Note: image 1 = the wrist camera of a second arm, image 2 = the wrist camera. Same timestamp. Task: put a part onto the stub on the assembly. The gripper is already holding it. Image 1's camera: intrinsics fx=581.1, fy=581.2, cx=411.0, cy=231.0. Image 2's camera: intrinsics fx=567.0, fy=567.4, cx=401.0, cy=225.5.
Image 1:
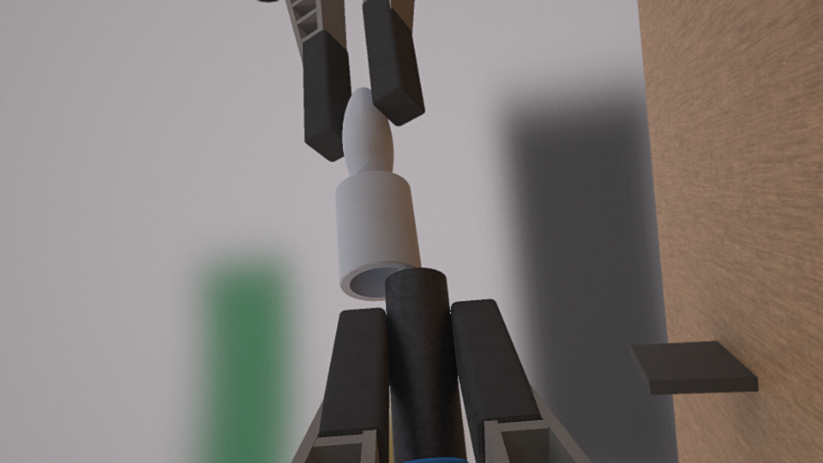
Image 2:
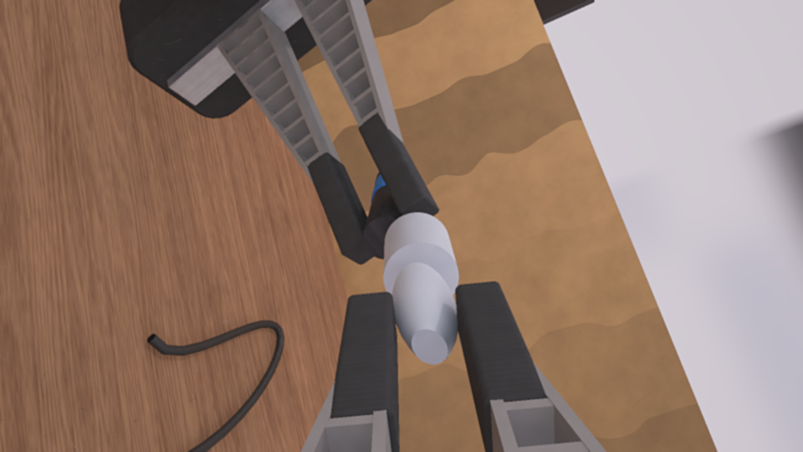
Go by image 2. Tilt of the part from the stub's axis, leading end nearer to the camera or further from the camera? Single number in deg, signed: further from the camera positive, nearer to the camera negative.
0.9

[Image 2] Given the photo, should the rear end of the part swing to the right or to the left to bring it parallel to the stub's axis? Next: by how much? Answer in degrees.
2.6 degrees left

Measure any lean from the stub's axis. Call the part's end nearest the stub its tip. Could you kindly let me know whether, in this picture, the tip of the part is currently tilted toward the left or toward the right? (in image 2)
The tip is tilted toward the left.
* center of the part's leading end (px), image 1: [381, 283]
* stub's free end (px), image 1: [415, 282]
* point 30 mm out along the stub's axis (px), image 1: [406, 166]
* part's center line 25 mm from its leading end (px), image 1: [372, 190]
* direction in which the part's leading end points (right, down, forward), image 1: [0.11, 0.84, -0.53]
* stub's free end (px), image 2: [385, 238]
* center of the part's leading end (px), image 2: [416, 243]
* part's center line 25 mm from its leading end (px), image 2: [421, 279]
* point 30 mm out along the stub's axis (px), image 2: [377, 283]
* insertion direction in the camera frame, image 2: [0.03, -0.33, 0.94]
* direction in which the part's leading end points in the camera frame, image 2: [-0.02, -0.32, 0.95]
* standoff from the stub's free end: 0.31 cm
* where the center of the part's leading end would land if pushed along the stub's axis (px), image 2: [416, 239]
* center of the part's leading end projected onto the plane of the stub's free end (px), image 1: [382, 295]

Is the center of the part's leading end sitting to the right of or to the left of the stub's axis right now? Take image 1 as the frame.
left
